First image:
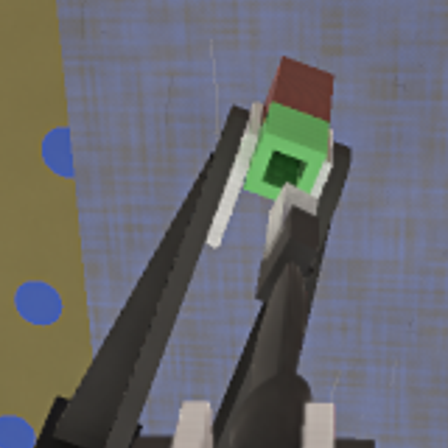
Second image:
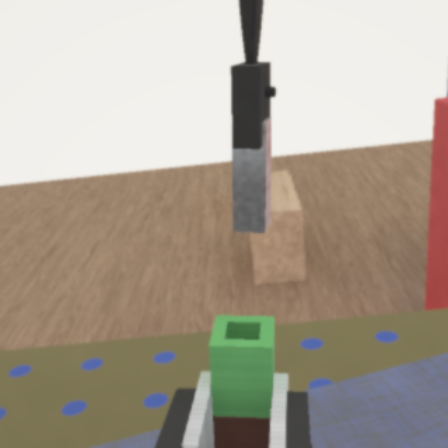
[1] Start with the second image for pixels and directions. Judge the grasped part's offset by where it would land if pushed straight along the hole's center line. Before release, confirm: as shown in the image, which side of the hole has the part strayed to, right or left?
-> Right
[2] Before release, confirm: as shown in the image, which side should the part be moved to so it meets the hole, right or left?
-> Left
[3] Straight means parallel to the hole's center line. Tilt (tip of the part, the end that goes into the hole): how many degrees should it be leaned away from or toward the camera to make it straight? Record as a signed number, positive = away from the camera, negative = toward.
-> 2°
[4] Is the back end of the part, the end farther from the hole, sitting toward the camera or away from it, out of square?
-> Away from it
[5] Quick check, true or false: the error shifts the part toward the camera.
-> False
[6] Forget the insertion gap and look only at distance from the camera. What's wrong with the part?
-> Too far from the camera.
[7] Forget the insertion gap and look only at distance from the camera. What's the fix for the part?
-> Move it toward the camera.
